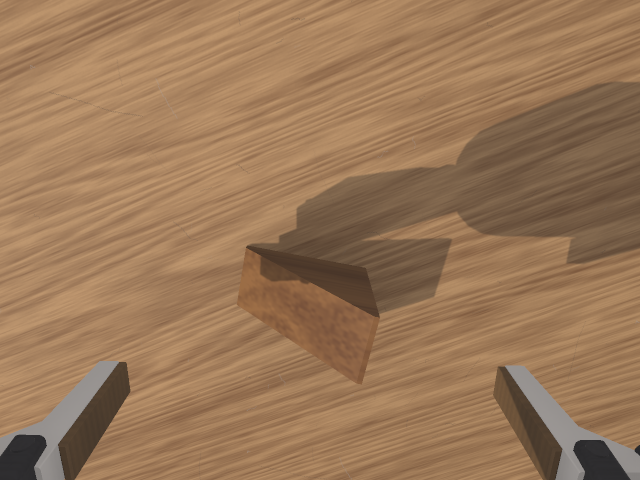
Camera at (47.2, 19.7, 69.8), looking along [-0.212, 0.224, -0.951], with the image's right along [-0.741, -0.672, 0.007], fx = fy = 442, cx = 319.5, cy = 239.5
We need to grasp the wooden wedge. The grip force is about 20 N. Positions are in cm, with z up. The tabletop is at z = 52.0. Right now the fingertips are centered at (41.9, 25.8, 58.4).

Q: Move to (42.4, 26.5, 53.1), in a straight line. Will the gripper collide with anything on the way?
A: No.
